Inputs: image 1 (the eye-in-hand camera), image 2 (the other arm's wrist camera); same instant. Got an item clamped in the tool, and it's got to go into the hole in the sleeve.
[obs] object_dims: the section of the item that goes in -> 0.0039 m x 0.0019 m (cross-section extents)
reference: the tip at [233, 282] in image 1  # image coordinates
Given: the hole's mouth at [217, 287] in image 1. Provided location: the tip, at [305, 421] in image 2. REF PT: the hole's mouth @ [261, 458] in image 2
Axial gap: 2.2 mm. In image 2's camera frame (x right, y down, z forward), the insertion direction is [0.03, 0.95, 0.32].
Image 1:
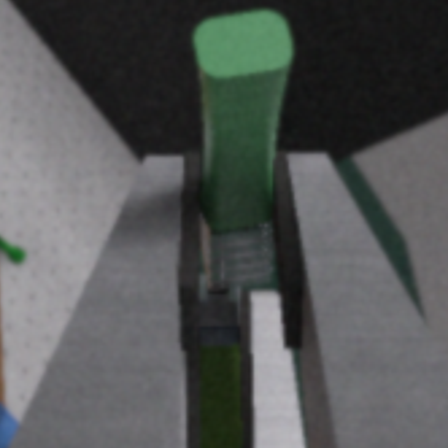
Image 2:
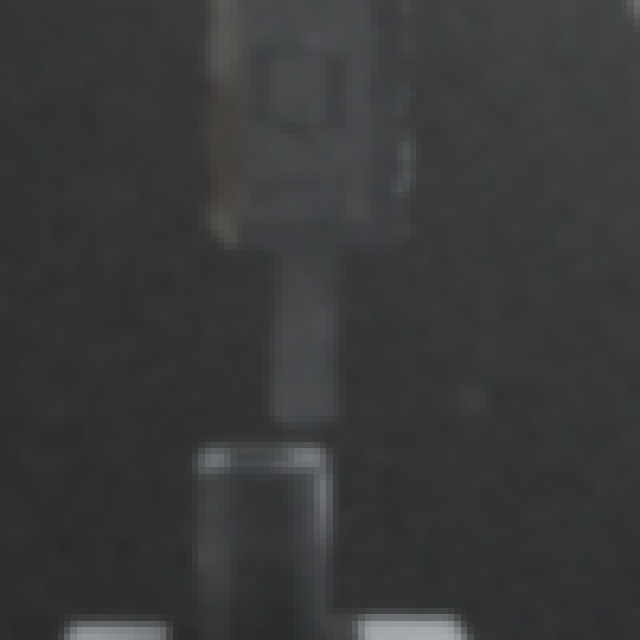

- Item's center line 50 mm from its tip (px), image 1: [238, 156]
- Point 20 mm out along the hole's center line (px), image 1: [216, 242]
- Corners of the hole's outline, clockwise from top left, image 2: [227, 455], [294, 454], [295, 461], [227, 463]
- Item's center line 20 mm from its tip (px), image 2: [306, 83]
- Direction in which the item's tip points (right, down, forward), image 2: [0.01, 0.94, 0.35]
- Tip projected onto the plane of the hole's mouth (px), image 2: [305, 457]
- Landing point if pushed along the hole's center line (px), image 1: [233, 287]

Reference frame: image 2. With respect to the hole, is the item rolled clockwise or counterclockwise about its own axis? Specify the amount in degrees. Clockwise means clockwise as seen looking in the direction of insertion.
Unclear from this view: somewhere between 1° clockwise and 30° counterclockwise. A closer look or another angle would help.

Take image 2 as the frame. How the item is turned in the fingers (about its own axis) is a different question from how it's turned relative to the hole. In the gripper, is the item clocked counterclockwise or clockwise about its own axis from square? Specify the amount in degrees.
Hard to tell from this view: somewhere between 5° clockwise and 26° counterclockwise. I'd look again from closer, or from another side.

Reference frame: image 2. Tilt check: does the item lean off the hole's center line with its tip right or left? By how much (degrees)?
Left, 1°

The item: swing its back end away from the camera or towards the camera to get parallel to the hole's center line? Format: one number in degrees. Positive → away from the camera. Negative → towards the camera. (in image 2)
2

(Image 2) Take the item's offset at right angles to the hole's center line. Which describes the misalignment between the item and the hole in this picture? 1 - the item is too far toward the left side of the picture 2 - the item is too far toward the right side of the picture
2

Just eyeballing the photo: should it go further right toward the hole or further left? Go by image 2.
It should go further left.
